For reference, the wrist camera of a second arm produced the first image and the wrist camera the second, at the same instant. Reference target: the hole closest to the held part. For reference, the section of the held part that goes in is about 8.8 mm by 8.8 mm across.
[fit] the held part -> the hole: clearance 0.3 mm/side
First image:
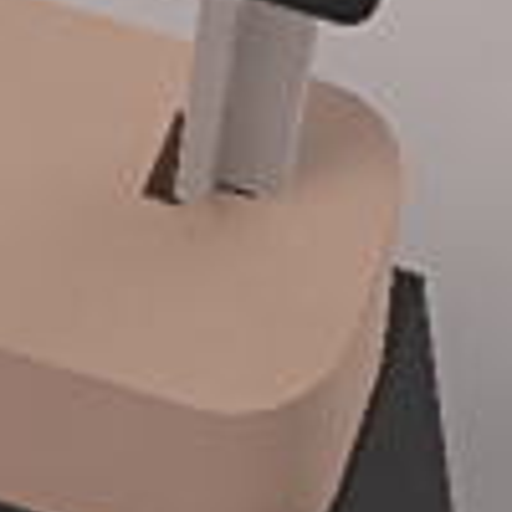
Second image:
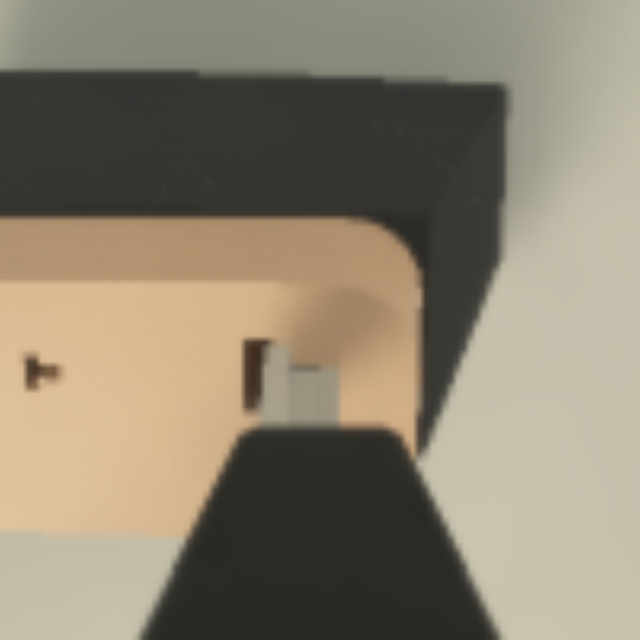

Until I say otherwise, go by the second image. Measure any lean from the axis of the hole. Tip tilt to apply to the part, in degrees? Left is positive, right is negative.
-4°
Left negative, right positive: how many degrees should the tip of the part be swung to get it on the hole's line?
4°
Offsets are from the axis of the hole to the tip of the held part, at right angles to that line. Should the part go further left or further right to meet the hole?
left
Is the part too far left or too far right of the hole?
right
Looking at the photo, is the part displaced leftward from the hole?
No
